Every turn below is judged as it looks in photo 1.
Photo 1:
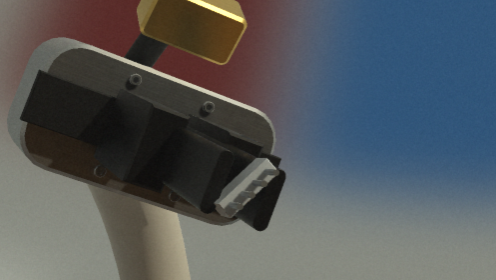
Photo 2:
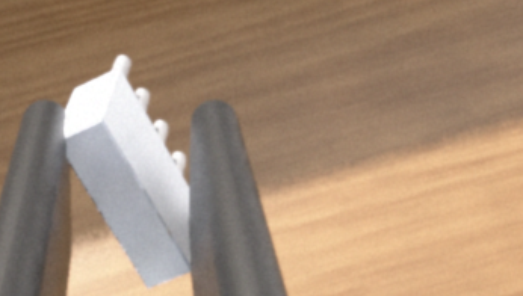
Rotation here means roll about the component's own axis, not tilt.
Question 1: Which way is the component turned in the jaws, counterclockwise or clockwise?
clockwise
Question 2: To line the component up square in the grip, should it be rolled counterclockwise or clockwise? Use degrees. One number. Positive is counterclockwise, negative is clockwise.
29
